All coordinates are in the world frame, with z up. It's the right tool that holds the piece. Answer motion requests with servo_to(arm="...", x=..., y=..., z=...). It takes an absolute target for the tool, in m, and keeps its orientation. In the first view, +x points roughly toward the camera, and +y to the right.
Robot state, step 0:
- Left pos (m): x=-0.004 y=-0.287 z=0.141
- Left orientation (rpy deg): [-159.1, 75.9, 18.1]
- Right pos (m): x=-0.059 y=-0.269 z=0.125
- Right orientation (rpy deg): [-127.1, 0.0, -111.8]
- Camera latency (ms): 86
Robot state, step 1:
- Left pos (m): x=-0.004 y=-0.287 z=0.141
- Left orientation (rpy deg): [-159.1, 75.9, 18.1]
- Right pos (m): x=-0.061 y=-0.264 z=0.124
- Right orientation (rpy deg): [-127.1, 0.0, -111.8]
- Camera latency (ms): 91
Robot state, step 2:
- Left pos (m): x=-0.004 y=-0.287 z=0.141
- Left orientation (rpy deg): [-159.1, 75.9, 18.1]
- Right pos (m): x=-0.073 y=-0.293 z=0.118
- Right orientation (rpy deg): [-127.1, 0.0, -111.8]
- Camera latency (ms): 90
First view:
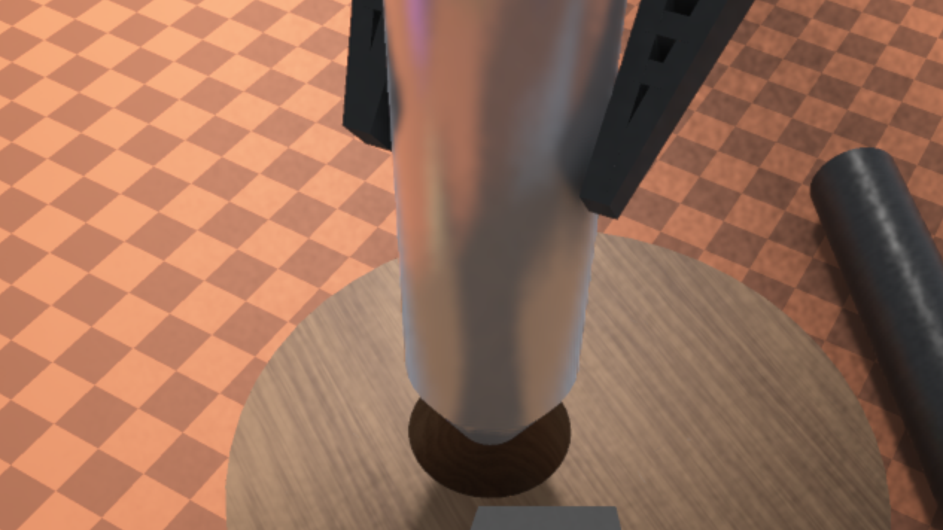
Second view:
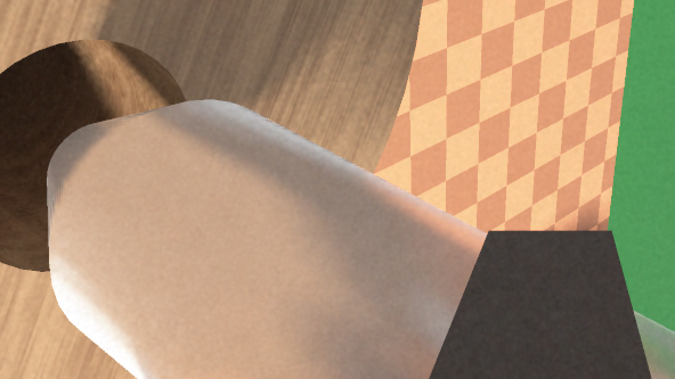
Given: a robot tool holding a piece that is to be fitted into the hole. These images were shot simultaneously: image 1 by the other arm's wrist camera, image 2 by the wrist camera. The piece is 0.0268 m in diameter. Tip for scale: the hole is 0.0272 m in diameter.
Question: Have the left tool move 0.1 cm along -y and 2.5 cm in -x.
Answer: servo_to(arm="left", x=-0.029, y=-0.288, z=0.141)
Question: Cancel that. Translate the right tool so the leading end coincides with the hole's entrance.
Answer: servo_to(arm="right", x=-0.073, y=-0.293, z=0.115)
